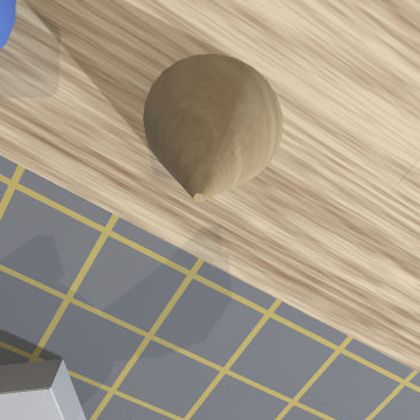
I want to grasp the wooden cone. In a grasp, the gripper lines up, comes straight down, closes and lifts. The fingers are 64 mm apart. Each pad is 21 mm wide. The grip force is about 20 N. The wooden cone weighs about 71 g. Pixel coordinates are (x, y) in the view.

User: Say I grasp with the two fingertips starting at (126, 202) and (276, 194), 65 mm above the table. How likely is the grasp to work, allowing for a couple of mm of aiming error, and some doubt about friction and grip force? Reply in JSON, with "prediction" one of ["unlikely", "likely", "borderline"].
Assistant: {"prediction": "borderline"}
